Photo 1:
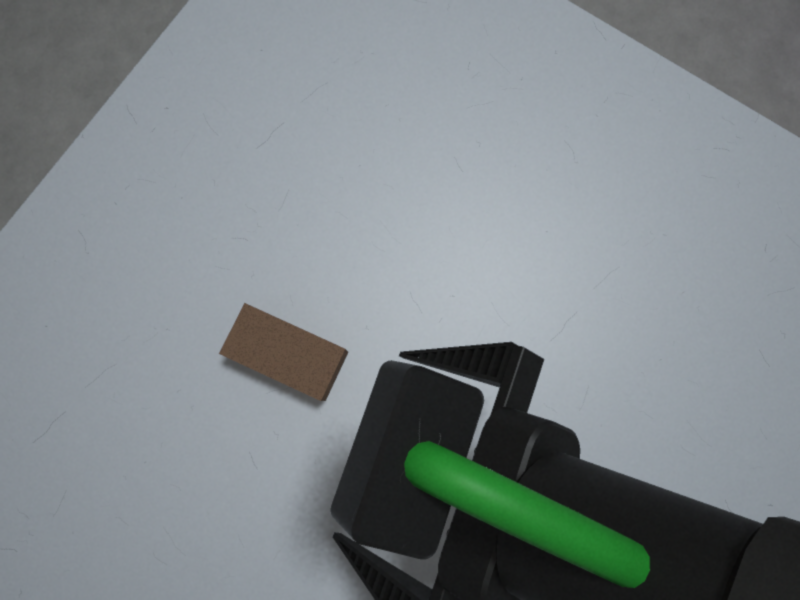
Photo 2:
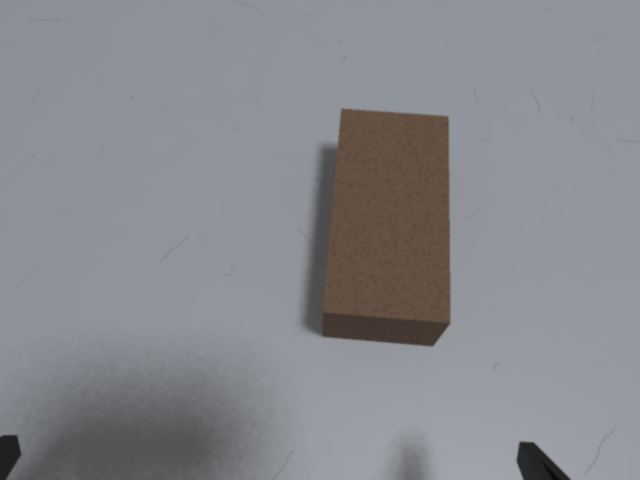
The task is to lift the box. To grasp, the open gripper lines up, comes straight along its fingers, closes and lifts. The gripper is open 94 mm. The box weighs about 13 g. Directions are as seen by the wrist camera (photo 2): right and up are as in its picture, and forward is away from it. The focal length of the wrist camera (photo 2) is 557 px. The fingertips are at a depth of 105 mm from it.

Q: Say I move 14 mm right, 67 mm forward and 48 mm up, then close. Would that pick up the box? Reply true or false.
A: true

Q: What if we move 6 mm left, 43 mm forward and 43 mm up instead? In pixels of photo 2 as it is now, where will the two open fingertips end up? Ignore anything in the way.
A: (86, 222) and (438, 226)
